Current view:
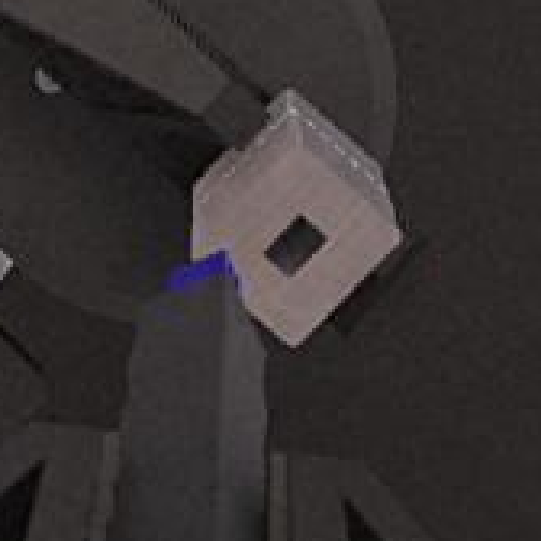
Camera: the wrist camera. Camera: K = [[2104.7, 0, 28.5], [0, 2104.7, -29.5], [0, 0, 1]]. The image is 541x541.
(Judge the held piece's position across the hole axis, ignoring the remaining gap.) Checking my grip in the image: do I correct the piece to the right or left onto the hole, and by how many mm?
Right, 8.1 mm
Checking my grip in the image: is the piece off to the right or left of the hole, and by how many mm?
Left, 8.1 mm
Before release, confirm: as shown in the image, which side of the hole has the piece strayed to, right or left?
Left
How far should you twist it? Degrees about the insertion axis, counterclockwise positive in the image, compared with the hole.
+24
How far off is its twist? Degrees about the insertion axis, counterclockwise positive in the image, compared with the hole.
-24
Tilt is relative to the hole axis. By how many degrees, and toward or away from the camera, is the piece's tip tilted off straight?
2 degrees, toward the camera.
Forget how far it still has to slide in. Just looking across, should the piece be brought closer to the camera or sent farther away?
farther away
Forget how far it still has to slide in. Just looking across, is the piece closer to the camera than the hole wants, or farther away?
closer
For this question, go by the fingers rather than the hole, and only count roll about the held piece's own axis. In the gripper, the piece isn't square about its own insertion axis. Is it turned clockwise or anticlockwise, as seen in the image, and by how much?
anticlockwise, 30°
